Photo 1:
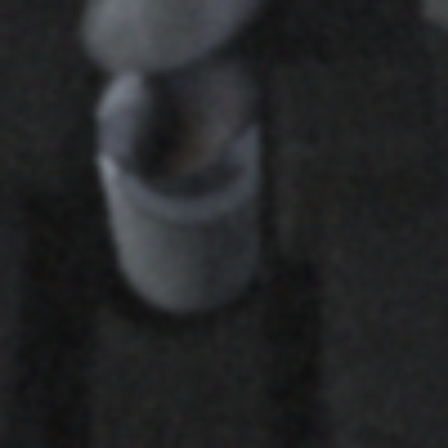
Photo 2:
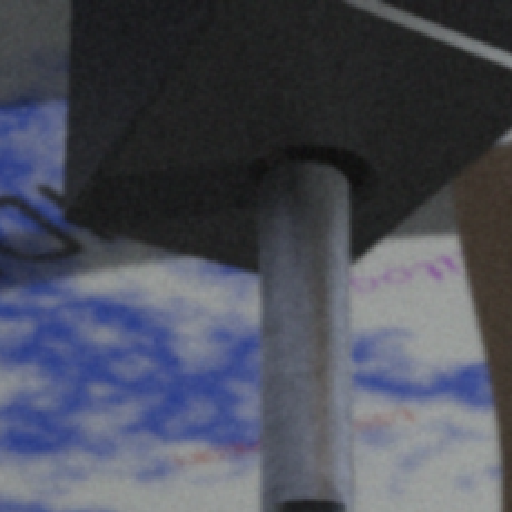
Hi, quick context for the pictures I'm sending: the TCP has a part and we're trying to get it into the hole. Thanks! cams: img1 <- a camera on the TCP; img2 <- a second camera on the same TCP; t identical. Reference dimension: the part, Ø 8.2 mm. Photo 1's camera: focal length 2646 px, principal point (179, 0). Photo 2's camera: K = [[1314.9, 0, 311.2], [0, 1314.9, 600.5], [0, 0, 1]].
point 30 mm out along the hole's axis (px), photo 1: (175, 122)
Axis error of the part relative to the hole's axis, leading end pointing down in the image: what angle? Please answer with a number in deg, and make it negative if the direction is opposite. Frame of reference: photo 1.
0
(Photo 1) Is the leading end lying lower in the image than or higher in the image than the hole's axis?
lower
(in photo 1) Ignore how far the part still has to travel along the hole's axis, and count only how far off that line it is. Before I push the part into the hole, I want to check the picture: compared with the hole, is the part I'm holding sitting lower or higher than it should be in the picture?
lower
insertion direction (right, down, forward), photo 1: [0.01, 0.25, 0.97]
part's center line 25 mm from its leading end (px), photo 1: (187, 163)
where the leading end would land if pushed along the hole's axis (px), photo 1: (191, 243)
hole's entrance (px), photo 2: (311, 183)
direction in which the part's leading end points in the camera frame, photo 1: [0.01, 0.24, 0.97]
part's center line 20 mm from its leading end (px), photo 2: (306, 380)
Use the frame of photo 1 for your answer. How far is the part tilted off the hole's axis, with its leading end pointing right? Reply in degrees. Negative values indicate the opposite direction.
0
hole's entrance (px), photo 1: (179, 229)
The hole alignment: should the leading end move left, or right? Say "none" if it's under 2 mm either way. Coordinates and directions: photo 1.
none
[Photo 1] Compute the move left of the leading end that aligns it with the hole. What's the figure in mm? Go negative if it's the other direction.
+0.7
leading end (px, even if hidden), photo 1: (191, 242)
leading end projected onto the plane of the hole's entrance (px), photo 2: (304, 178)
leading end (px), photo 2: (304, 180)
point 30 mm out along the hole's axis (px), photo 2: (313, 489)
